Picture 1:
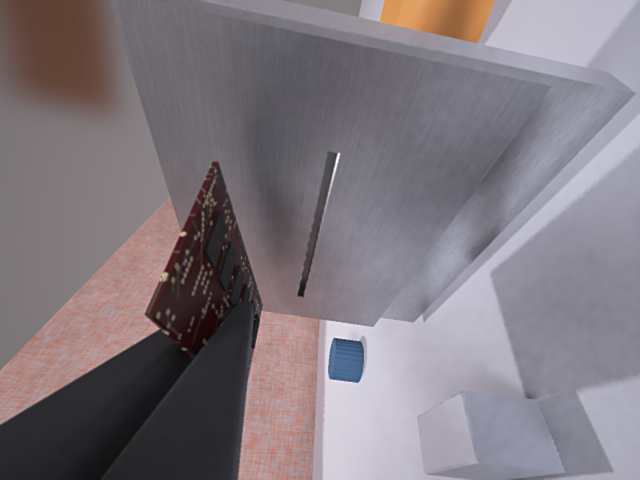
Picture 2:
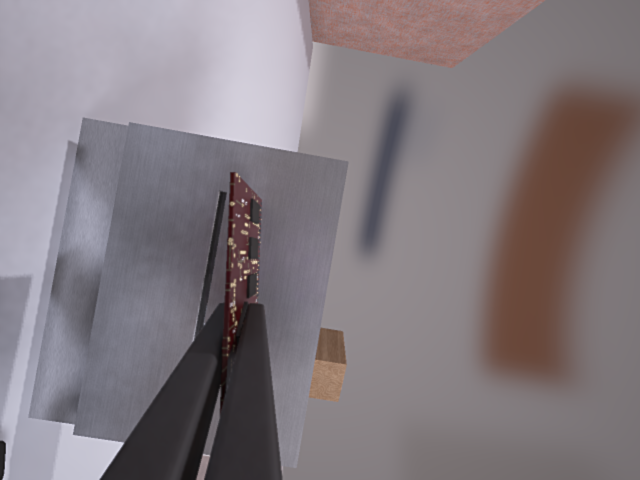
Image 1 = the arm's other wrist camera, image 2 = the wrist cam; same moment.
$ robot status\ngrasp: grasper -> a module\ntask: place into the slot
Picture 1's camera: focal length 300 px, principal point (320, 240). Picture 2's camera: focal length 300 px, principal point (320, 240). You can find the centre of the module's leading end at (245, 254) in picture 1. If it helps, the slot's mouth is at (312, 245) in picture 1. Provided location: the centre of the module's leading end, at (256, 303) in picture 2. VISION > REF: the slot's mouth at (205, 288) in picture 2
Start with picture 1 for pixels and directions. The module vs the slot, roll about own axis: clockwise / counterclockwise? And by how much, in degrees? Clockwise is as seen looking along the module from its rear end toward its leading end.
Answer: counterclockwise, 8 degrees
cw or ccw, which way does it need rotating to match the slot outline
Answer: cw
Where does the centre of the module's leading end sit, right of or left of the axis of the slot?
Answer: left
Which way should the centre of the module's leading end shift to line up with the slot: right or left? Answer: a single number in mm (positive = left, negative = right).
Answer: -25.9
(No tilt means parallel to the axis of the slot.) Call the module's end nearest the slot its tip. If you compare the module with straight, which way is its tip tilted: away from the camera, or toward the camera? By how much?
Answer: Toward the camera, 2 degrees
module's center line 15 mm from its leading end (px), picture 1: (236, 288)
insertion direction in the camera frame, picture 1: [0.08, -0.77, 0.64]
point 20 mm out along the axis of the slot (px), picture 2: (188, 296)
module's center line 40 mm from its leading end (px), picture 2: (230, 324)
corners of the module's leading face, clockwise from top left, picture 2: (258, 204), (261, 204), (254, 405), (250, 405)
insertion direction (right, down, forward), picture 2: [-0.03, 0.01, 1.00]
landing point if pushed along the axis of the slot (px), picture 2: (260, 298)
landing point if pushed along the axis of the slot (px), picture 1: (251, 234)
